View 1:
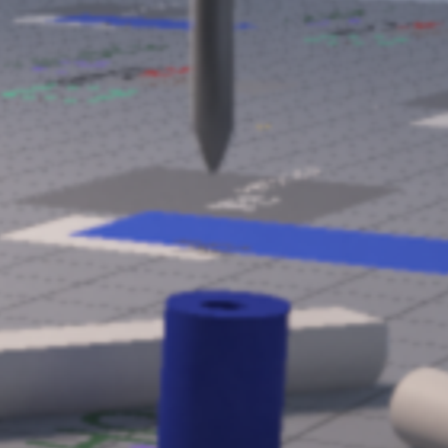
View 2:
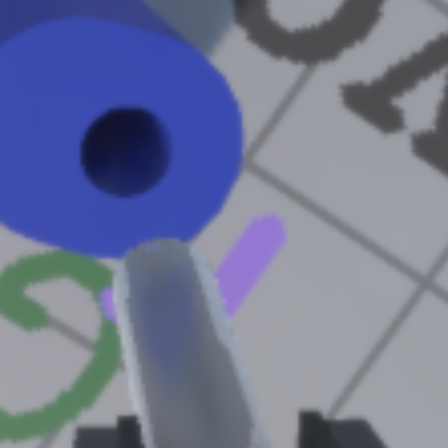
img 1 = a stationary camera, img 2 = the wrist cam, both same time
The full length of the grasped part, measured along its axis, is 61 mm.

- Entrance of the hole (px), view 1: [224, 305]
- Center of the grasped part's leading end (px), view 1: [213, 175]
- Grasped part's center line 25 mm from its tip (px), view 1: [214, 30]
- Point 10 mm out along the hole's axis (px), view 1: [227, 249]
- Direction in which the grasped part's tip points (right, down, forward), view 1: [0.02, 0.99, 0.16]
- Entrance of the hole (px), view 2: [126, 151]
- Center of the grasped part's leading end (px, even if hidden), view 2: [155, 255]
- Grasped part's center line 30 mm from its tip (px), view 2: [194, 404]
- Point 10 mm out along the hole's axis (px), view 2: [148, 180]
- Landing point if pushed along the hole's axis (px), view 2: [104, 181]
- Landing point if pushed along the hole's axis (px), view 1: [206, 303]
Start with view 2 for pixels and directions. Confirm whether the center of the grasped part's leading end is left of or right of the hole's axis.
Left
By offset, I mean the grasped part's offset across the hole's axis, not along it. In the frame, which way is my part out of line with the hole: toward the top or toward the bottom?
bottom
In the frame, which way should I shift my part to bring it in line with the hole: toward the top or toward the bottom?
top
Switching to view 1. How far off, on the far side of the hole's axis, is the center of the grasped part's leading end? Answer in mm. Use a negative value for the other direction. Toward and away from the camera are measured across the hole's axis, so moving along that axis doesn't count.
1
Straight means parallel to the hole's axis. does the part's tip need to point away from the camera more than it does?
yes
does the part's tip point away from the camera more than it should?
no
